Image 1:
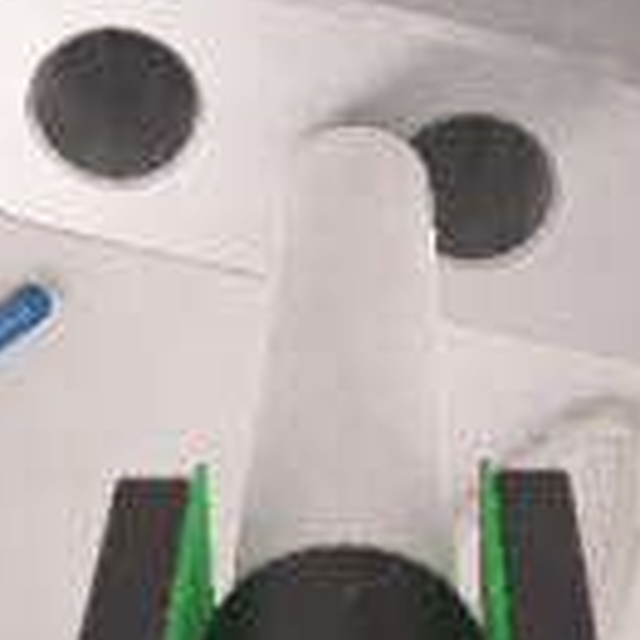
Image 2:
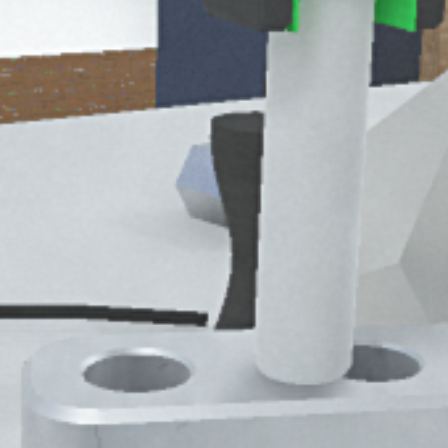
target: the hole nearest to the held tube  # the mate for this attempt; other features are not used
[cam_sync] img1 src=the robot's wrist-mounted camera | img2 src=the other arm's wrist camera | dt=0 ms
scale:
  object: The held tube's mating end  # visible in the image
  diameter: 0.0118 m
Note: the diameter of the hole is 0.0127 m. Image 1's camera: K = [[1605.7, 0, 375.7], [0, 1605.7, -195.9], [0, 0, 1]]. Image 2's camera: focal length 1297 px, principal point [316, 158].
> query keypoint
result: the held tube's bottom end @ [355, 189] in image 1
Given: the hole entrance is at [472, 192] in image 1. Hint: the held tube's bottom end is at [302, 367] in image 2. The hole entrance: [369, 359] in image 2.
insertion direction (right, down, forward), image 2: [-0.05, 0.97, 0.22]

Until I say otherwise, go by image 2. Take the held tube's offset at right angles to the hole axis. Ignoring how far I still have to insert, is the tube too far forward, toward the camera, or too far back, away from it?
It's too far forward.

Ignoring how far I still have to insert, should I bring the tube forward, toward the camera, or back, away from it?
I should bring it back.
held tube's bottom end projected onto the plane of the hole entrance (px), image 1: [355, 188]

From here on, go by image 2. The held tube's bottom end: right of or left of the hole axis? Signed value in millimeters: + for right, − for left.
-8.2

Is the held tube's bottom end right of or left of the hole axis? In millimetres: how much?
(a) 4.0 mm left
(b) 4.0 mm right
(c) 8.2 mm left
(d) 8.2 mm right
c
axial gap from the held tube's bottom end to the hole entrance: 0.2 mm
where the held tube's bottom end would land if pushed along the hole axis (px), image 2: [302, 368]
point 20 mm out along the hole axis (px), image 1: [488, 342]
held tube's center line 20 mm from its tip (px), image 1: [351, 339]
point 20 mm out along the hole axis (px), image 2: [378, 203]
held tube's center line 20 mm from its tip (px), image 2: [310, 207]
